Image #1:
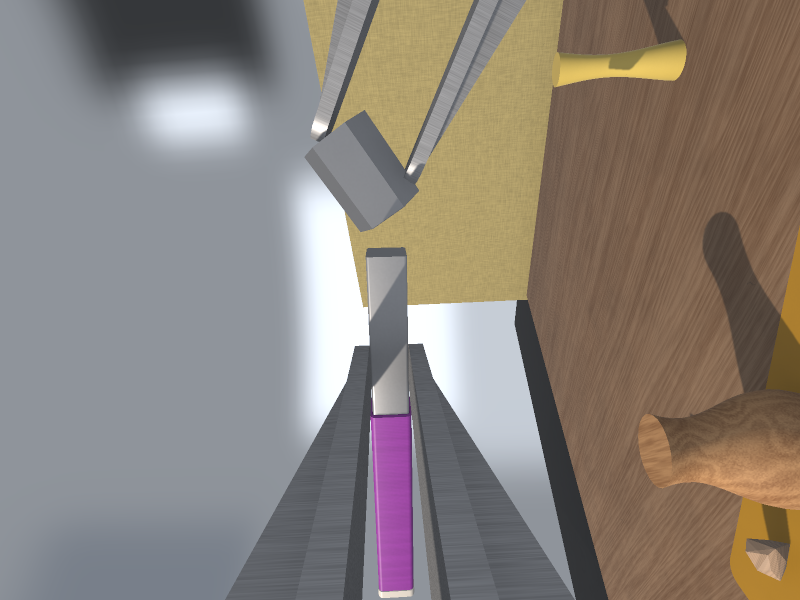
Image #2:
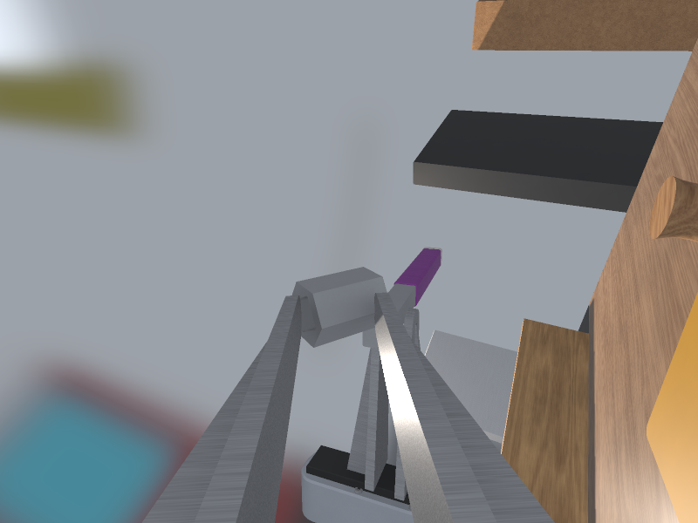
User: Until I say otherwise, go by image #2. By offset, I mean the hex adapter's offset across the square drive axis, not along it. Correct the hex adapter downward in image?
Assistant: Yes
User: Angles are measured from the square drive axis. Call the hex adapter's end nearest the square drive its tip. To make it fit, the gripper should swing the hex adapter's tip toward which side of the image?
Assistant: Left
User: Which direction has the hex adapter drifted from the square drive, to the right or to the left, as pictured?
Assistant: It has drifted to the right.
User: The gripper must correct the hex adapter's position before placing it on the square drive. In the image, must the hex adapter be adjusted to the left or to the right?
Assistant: To the left
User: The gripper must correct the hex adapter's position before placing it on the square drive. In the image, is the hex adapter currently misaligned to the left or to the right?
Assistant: To the right
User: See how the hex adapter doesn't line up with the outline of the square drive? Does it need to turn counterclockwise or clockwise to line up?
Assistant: clockwise
